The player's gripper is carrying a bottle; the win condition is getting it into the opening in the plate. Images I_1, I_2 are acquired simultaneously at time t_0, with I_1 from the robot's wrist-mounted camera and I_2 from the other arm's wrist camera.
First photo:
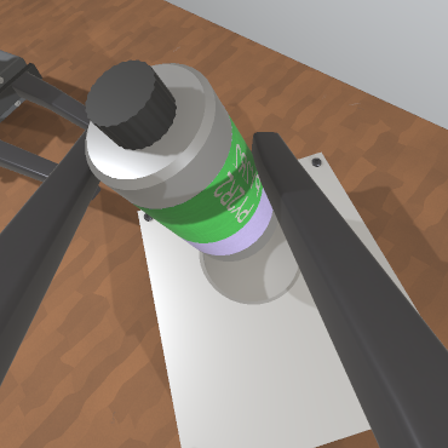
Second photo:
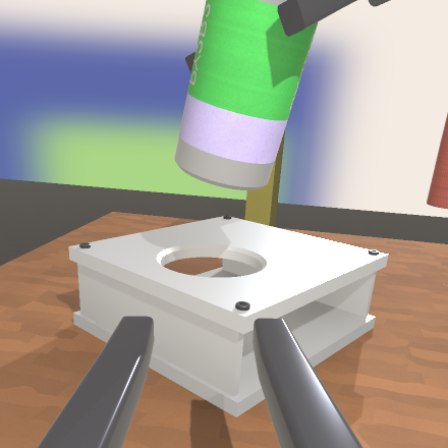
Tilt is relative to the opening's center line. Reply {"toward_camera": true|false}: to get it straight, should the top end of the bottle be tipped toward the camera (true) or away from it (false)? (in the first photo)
{"toward_camera": false}
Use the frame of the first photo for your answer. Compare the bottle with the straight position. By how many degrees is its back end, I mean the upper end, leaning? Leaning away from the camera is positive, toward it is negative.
-3.3°
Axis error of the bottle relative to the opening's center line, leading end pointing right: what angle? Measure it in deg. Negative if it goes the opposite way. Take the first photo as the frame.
13.3
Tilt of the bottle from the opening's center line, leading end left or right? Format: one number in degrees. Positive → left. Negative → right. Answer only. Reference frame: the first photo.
-13.3
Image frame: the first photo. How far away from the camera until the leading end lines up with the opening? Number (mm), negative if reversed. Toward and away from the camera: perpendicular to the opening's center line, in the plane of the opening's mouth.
-2
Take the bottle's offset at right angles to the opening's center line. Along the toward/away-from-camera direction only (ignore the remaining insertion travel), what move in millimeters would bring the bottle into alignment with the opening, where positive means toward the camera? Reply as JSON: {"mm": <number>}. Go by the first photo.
{"mm": 2}
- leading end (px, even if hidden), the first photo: (231, 213)
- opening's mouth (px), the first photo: (249, 249)
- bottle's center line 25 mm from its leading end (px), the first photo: (210, 190)
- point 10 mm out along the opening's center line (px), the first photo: (248, 241)
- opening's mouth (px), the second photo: (211, 258)
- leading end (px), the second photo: (220, 173)
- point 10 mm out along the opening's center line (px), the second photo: (212, 237)
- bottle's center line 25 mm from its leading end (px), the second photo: (236, 111)
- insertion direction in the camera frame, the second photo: [-0.04, 0.92, 0.39]
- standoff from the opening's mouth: 39 mm
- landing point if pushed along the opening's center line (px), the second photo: (215, 262)
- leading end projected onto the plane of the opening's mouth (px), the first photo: (239, 247)
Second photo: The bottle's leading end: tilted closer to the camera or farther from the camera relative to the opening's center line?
farther
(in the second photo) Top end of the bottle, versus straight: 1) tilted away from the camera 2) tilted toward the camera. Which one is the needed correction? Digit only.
1
